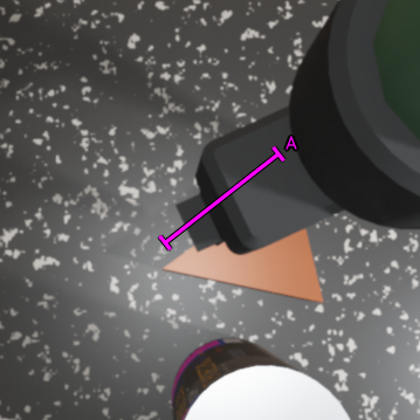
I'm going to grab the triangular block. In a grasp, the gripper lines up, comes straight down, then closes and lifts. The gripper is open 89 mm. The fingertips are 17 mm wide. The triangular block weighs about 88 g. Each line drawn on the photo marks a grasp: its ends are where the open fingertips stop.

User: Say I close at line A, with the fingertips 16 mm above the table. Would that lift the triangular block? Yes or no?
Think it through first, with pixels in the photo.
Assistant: Open fingertips: (165, 242) and (278, 153)
Way in: clear.
Between the pads: nothing. They close 4 mm to the side of it.
Answer: No
